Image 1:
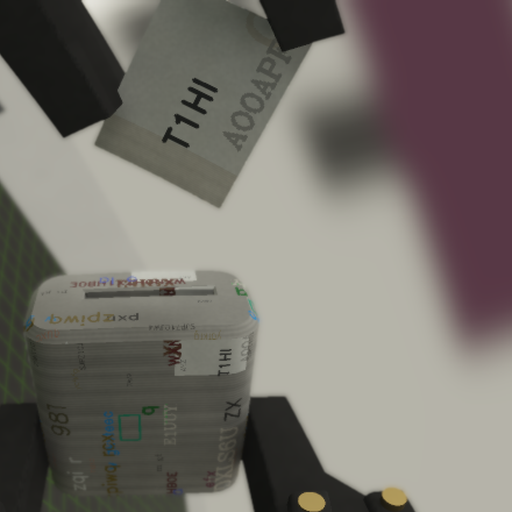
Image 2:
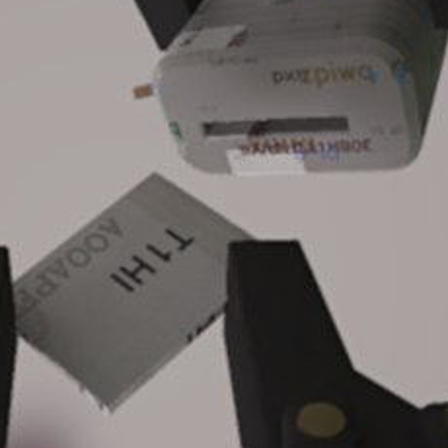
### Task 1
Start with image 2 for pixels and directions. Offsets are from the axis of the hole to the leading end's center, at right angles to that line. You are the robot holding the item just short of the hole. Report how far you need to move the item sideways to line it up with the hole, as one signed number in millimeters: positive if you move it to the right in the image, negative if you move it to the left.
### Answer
+1.8 mm

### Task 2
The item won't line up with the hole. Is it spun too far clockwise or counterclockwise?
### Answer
It's spun 17° too far clockwise.

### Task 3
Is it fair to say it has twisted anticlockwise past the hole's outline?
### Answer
No

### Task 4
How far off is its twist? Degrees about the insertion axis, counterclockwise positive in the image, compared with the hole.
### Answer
-17

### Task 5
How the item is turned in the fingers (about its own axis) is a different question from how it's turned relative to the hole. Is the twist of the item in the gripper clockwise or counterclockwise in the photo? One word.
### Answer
counterclockwise

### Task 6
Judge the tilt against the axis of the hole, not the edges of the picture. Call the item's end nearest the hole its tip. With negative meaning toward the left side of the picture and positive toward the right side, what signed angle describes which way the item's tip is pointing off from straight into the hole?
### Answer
+20°

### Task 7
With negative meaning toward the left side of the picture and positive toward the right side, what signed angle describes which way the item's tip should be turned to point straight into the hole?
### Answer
-20°

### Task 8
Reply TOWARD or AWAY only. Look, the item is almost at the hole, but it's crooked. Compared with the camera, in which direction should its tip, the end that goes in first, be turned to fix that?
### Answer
AWAY

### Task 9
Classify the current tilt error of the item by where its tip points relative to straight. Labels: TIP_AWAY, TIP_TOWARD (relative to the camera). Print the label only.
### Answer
TIP_TOWARD
